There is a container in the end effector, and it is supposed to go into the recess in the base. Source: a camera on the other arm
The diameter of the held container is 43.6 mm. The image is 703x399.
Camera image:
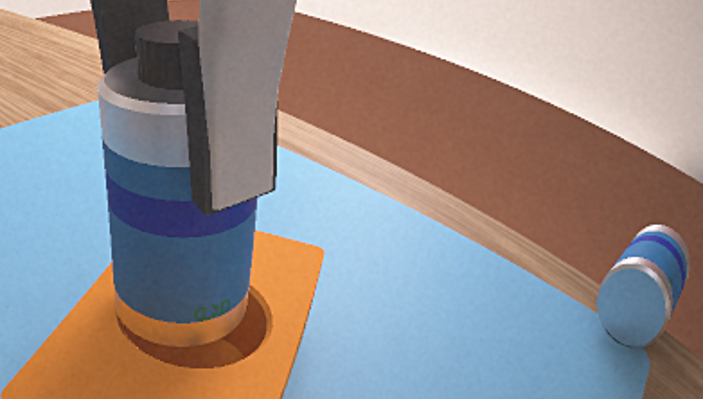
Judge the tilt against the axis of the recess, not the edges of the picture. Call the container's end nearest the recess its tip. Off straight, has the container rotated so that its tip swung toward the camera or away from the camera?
Away from the camera
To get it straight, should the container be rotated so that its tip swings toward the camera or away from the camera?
Toward the camera
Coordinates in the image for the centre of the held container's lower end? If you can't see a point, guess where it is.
(180, 303)
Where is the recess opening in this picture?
(194, 311)
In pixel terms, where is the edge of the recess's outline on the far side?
(199, 268)
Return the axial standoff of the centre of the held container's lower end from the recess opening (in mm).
2
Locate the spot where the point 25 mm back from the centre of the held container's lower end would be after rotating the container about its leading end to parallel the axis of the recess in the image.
(187, 239)
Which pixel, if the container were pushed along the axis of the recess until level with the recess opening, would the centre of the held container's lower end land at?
(180, 308)
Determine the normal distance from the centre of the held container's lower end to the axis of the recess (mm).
5
